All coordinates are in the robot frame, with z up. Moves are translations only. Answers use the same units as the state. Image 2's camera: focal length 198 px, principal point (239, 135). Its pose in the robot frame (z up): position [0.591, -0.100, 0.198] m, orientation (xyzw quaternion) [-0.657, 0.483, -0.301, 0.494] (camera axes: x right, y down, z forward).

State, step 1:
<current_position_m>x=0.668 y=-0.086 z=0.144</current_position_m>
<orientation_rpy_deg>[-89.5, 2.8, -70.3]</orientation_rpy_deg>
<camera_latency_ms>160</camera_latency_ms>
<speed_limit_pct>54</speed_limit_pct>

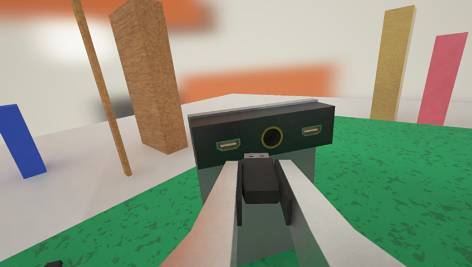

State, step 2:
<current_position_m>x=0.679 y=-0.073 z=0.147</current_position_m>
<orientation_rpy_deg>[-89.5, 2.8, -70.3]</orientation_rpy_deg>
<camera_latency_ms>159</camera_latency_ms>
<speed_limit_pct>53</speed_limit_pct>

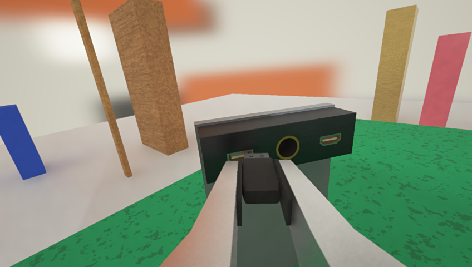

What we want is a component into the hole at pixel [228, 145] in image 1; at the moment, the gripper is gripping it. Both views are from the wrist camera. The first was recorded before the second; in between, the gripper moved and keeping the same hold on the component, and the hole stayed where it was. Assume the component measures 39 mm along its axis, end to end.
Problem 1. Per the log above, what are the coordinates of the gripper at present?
x=0.679 y=-0.073 z=0.147
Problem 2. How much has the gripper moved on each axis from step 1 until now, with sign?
x=0.011 y=0.013 z=0.003
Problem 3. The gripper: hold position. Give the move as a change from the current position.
x=0.000 y=0.000 z=0.000
